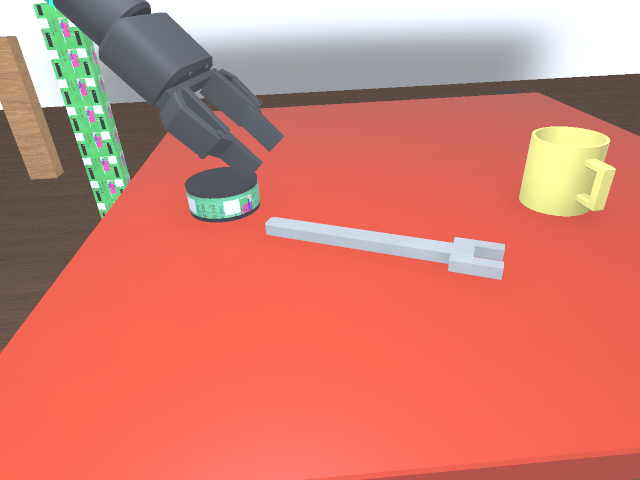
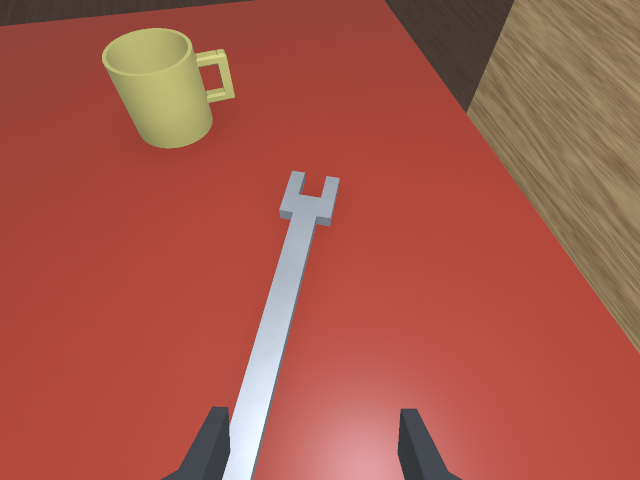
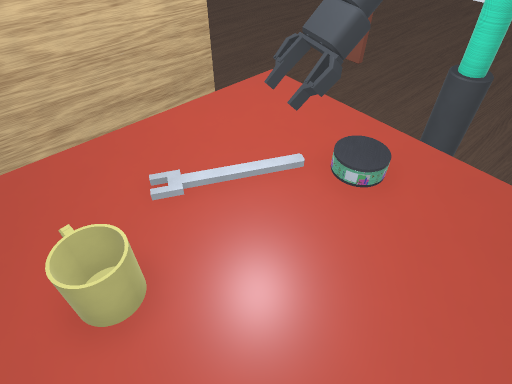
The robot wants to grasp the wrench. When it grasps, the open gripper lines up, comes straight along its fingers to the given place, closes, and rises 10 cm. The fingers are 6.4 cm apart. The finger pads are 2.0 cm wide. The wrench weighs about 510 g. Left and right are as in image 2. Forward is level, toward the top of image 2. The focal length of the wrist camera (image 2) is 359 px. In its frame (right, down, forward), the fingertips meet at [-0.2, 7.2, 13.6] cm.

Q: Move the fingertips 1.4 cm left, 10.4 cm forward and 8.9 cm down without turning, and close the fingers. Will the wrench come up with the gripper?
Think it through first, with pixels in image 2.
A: Open fingertips: [253, 283] and [339, 284]
Their height above the table: 1.2 cm
Way in: clear.
The fingers overlap it by 0.9 cm from their tips.
Width at the pads: 2.1 cm
Once gripped, the pads press on it about 10° from head-on.
Weight: about 510 g
Center of mass: [287, 283]
The pads can hold that.
Answer: Yes.
